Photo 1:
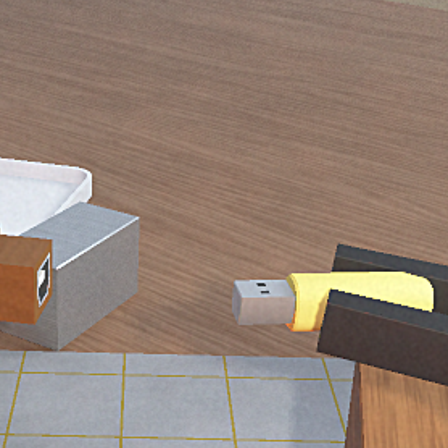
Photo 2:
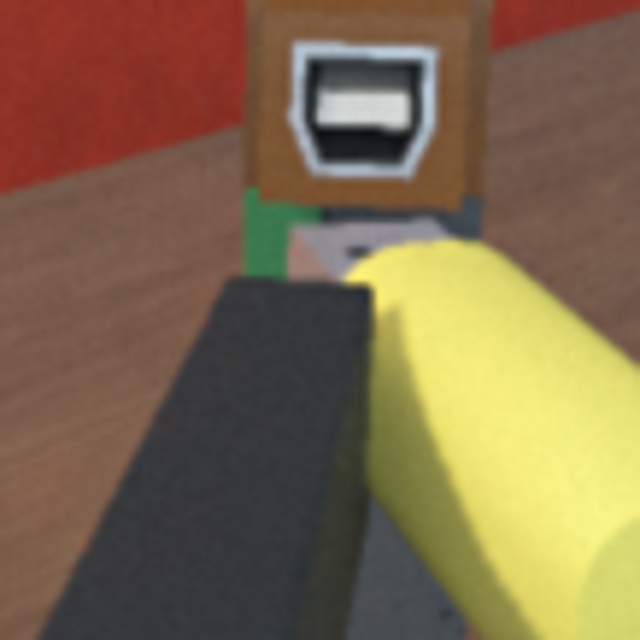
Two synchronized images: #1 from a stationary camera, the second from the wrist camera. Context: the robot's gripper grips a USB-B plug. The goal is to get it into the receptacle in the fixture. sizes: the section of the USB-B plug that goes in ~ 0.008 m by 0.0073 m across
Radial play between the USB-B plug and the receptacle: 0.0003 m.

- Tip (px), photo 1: [236, 303]
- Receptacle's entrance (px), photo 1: [43, 281]
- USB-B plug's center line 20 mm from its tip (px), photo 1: [324, 301]
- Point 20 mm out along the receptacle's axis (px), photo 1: [131, 290]
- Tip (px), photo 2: [358, 288]
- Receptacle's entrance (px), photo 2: [362, 111]
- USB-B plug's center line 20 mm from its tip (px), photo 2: [477, 411]
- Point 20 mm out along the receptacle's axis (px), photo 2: [355, 175]
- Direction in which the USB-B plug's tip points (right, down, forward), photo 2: [-0.27, -0.15, 0.95]
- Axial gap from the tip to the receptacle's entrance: 43.0 mm
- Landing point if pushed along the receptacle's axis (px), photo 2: [374, 123]
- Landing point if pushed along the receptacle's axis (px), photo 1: [44, 283]
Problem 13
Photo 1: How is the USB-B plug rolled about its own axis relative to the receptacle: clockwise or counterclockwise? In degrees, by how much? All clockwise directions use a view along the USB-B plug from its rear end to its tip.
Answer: 0°
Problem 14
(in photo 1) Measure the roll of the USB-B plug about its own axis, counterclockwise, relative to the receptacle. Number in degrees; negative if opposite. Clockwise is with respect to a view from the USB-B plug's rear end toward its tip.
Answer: 0
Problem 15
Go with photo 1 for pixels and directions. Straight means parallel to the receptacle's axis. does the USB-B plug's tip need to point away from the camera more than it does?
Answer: yes
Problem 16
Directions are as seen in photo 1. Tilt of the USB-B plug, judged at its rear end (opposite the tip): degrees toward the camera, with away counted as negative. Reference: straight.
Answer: -16°
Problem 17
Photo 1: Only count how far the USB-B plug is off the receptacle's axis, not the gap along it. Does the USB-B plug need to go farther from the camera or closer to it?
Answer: Closer to the camera, by 1.1 mm.
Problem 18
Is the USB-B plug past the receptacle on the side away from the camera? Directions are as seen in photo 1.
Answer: Yes
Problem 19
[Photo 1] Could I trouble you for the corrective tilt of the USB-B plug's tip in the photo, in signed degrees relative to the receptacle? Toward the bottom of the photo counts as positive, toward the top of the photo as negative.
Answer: -7°
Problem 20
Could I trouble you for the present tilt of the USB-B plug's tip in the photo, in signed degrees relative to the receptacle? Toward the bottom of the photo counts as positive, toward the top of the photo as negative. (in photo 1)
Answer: +7°
